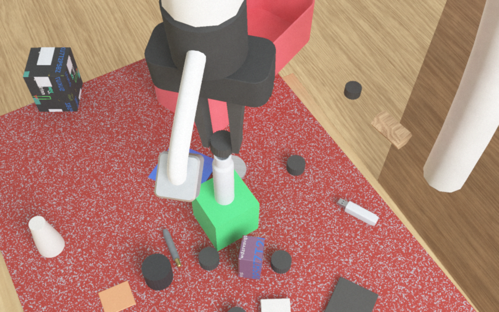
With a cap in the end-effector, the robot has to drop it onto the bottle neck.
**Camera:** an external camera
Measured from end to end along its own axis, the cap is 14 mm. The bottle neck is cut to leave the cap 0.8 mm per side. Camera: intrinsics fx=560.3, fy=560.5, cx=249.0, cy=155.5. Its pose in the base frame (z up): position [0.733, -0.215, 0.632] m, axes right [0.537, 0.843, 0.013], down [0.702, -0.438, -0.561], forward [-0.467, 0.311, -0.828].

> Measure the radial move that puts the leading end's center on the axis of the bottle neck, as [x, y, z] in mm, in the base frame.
[0.0, 0.1, 0.0]
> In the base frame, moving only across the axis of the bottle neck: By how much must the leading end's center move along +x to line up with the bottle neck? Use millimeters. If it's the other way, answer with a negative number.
0
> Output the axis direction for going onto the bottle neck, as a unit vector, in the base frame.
[0.00, 0.00, -1.00]
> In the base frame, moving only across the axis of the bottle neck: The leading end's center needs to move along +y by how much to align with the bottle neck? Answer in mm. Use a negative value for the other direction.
0
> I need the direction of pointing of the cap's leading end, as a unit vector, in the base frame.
[-0.10, -0.01, -0.99]
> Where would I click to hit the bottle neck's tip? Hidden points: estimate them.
(222, 154)
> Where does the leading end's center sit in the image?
(222, 147)
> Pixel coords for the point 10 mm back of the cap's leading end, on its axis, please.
(222, 142)
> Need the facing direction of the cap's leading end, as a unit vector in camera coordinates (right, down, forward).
[-0.08, 0.49, 0.87]
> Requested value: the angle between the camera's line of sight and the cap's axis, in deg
31°
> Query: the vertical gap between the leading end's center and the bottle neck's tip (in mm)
12 mm
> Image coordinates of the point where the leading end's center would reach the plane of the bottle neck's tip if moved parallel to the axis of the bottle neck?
(222, 154)
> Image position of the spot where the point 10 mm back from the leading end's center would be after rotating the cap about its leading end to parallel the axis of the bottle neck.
(221, 141)
